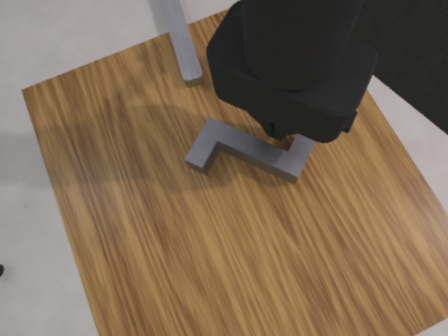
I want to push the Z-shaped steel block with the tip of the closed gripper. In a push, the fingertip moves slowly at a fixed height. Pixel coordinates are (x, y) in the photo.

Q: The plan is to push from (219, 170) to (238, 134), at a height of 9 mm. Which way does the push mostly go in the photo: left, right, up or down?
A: up

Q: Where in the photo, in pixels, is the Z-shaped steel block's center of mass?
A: (252, 151)

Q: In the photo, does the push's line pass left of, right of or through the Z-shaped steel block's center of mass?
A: Left of it

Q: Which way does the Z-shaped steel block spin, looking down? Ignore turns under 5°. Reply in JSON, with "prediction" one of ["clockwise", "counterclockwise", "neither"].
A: {"prediction": "clockwise"}
